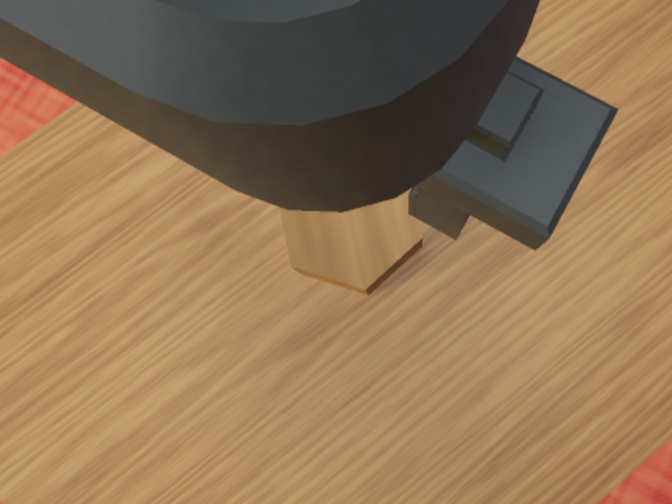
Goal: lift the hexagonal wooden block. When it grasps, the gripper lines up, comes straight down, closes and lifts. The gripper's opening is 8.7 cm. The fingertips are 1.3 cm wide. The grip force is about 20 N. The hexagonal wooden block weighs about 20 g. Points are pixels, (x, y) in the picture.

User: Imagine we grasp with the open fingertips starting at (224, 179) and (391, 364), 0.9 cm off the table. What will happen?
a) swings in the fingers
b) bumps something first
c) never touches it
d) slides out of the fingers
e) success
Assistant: d
